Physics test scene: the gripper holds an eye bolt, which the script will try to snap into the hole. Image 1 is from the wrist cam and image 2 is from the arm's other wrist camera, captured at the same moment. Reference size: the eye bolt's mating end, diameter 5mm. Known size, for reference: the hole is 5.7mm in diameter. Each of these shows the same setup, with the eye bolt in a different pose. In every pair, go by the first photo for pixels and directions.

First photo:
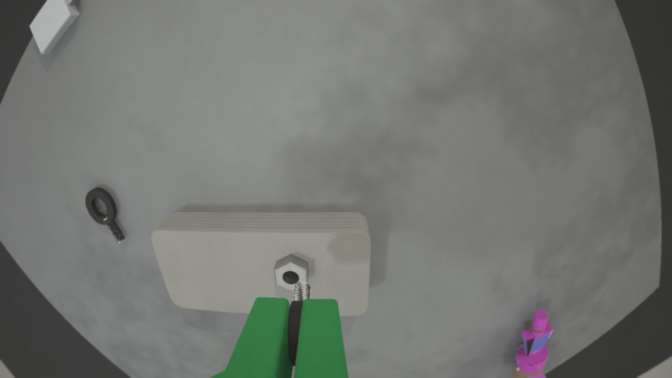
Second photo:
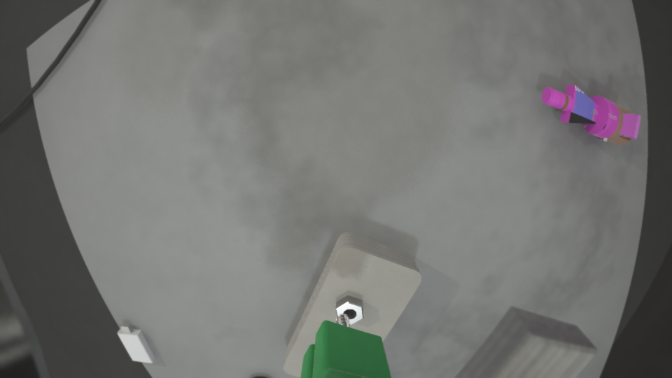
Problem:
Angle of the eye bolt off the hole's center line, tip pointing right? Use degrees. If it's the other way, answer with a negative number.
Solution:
-2

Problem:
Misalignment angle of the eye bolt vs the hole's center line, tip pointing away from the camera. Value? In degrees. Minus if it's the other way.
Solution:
-1

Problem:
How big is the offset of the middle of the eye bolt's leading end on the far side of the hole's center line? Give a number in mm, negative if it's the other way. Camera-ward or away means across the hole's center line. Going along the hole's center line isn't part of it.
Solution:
-6.7

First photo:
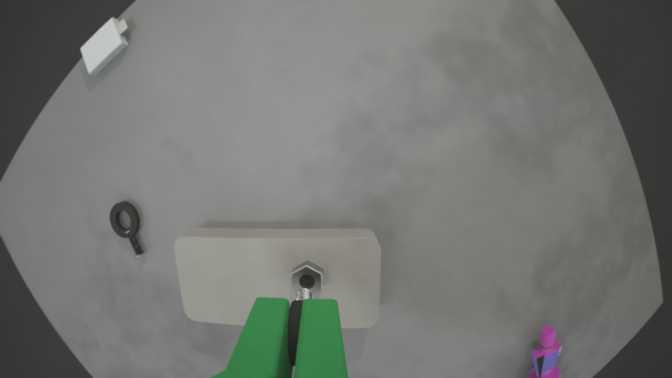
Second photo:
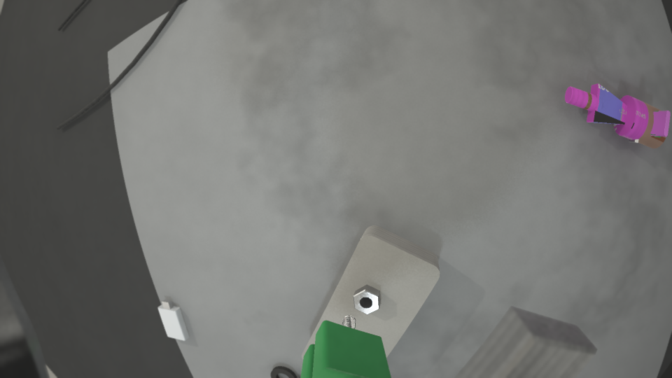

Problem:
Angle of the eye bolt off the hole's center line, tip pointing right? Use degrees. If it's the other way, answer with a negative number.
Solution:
-2

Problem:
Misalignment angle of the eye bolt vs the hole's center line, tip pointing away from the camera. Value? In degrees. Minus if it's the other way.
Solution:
-8

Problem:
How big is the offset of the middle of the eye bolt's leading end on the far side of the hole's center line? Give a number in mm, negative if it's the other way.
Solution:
-4.1
